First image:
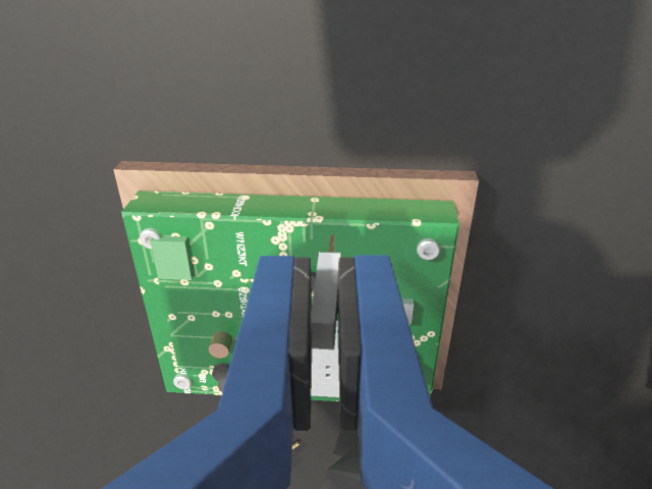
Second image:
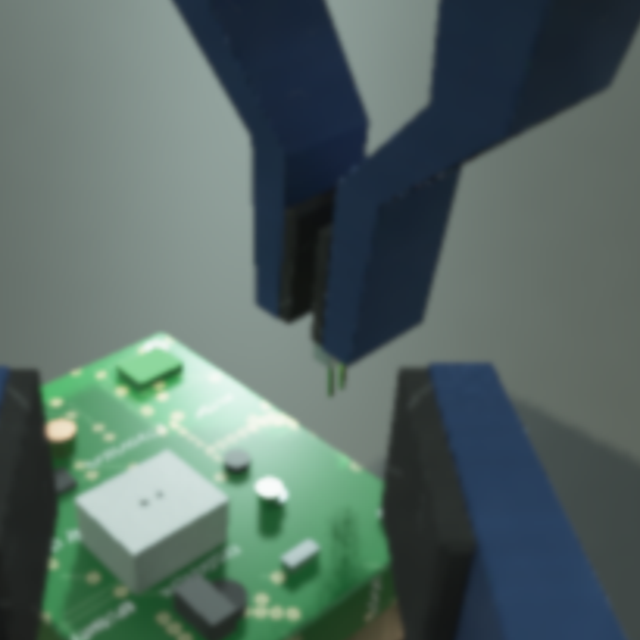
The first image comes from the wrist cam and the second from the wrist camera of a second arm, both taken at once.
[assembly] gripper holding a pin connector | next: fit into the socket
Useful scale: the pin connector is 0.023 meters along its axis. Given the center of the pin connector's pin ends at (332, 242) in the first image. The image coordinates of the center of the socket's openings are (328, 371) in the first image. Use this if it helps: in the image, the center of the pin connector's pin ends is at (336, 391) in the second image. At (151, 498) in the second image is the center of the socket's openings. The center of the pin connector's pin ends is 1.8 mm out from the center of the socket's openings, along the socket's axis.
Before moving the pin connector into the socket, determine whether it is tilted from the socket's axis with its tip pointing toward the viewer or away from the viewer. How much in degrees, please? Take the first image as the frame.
toward, 4°
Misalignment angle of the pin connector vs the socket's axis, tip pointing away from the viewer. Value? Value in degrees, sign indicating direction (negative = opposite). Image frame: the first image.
-4
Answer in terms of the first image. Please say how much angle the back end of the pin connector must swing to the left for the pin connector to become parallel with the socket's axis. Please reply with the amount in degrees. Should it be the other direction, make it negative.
0
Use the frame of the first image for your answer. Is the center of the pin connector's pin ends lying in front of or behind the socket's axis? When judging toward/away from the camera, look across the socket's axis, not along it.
in front
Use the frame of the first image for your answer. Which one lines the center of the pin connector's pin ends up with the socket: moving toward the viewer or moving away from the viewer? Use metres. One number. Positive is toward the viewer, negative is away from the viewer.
-0.0352
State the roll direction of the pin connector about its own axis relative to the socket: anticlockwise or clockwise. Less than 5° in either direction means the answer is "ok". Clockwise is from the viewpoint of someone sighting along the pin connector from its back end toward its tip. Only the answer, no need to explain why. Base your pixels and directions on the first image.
ok
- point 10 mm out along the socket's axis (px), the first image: (324, 408)
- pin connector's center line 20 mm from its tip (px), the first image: (323, 323)
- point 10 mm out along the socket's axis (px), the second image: (148, 441)
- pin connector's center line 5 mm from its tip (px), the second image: (336, 366)
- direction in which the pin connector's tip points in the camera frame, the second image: [0.05, 0.81, 0.58]
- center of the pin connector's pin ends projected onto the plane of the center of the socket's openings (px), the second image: (335, 401)
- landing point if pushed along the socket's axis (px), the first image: (333, 236)
